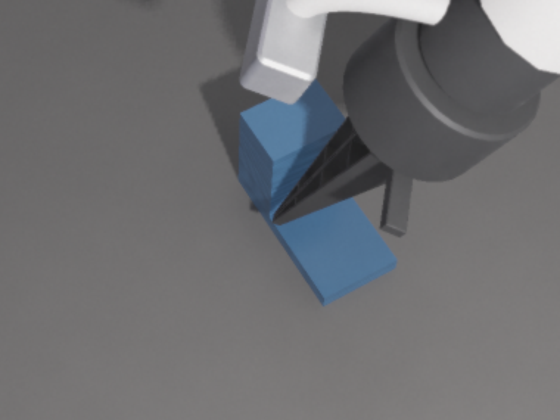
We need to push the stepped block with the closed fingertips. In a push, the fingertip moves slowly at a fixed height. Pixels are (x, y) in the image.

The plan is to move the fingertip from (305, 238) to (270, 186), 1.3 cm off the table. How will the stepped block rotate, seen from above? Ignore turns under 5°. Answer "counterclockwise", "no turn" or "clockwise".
clockwise

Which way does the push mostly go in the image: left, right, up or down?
up
